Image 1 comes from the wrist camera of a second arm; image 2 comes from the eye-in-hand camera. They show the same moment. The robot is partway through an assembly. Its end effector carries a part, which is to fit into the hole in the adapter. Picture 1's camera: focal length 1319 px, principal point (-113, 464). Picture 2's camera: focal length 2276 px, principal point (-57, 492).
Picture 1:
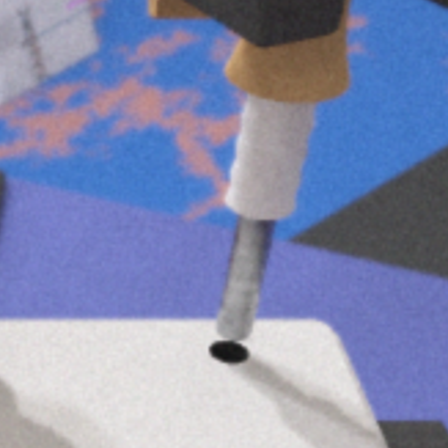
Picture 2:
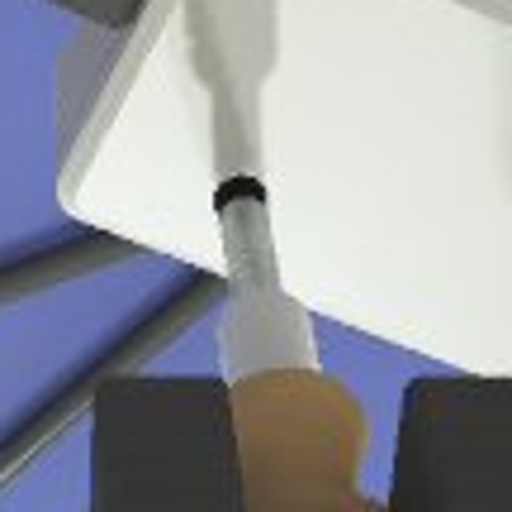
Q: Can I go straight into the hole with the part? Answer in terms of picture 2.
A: Yes. It's lined up and straight, so guide it straight in.
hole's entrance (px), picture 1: (228, 351)
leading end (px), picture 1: (233, 330)
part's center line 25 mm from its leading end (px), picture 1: (282, 98)
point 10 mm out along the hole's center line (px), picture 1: (246, 268)
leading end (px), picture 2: (243, 218)
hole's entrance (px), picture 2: (240, 200)
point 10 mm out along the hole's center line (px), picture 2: (253, 272)
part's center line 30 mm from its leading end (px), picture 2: (287, 464)
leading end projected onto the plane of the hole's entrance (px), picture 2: (240, 200)
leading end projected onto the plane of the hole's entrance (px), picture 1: (228, 351)
